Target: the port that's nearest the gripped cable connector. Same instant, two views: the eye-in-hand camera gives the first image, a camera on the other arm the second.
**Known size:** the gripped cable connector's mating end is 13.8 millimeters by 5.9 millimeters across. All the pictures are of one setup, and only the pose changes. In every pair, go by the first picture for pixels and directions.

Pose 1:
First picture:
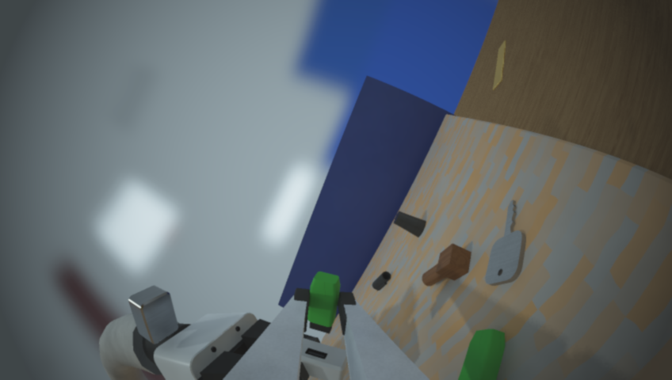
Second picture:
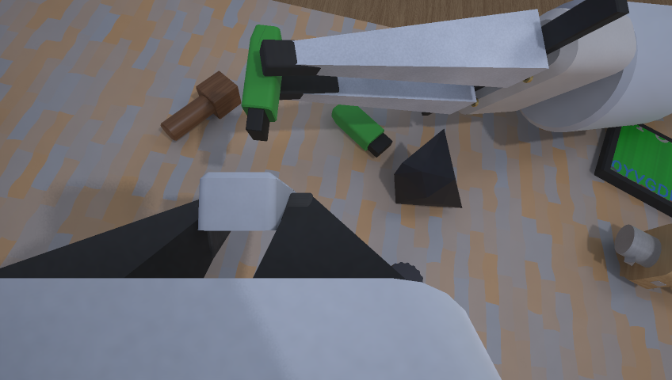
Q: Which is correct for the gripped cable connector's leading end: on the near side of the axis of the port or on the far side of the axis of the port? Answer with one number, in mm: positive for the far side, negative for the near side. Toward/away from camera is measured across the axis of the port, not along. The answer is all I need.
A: 5
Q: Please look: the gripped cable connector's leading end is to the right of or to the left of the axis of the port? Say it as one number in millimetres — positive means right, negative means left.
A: 1
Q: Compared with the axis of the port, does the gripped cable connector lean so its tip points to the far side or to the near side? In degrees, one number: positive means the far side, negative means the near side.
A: 6
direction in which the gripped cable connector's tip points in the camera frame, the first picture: [-0.11, 0.96, 0.24]

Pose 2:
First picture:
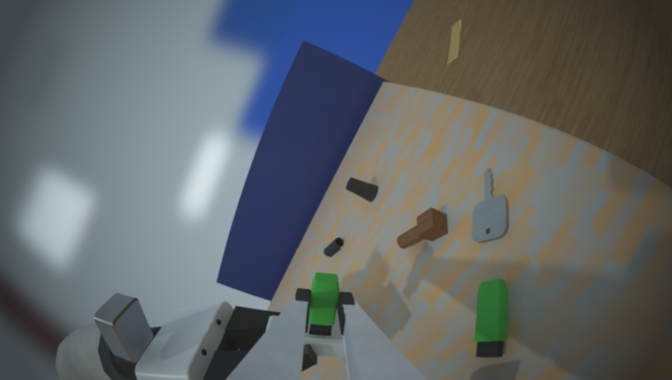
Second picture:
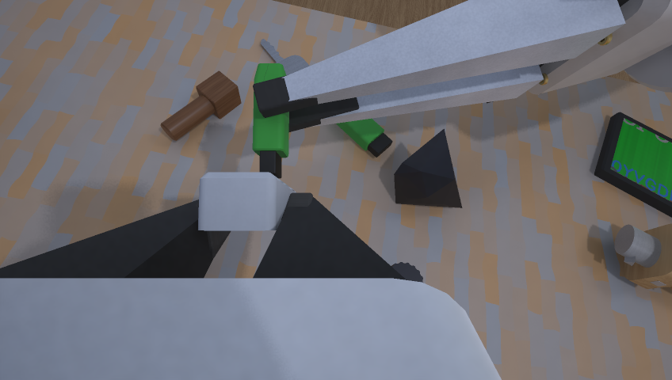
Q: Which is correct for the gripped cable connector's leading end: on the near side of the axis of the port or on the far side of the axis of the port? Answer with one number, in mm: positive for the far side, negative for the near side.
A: 0
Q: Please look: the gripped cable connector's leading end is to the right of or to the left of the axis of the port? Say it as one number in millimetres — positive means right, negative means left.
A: 0
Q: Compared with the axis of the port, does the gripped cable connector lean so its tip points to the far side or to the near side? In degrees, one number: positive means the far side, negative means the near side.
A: 0
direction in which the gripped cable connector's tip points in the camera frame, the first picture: [-0.11, 0.96, 0.24]

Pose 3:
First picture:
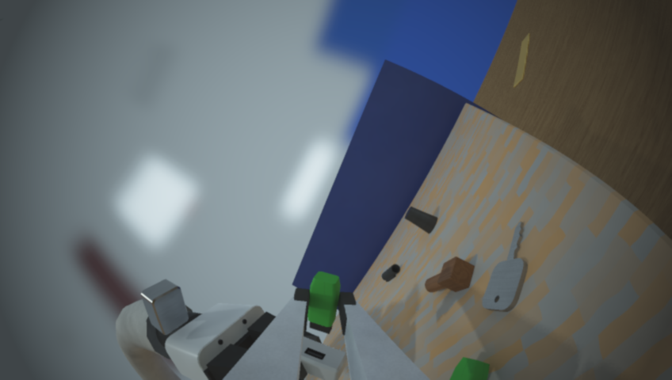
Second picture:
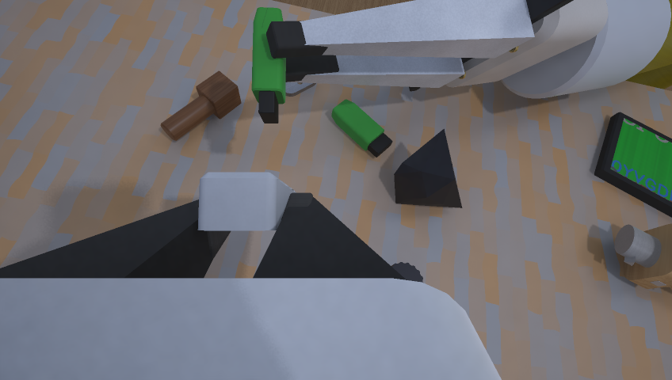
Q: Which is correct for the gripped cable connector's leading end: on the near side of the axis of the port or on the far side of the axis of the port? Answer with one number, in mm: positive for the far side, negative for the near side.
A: 1
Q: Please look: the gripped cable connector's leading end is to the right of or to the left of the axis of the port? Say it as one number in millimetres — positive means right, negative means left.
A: 2
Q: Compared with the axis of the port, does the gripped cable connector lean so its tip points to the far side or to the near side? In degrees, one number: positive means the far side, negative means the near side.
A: 0
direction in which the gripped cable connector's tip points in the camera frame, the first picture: [-0.11, 0.96, 0.24]

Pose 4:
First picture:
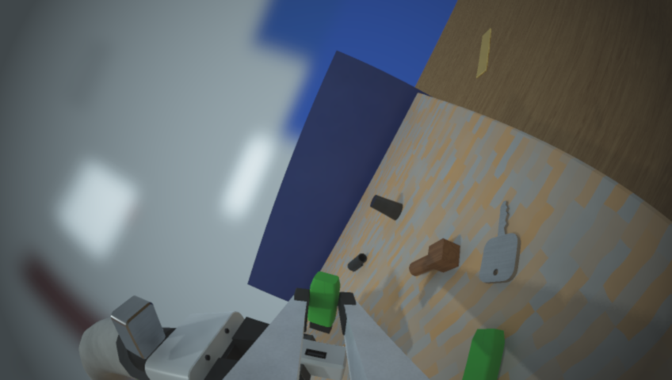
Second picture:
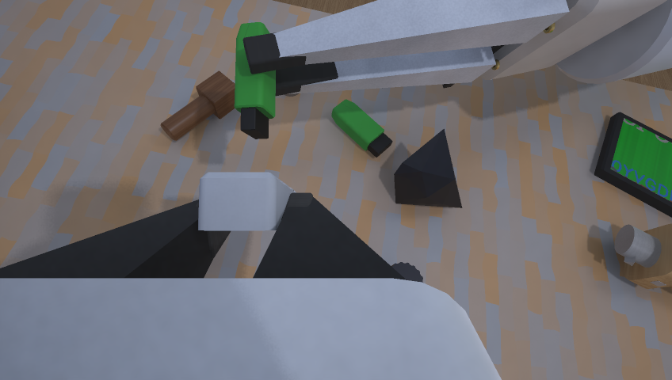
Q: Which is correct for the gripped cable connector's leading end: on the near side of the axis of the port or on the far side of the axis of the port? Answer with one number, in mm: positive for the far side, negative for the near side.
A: 6
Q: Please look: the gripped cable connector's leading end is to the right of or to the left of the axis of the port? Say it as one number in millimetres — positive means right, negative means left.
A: 1
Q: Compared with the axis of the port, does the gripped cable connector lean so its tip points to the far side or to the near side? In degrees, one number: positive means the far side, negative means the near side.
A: 0
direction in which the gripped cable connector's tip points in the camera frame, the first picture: [-0.11, 0.96, 0.24]
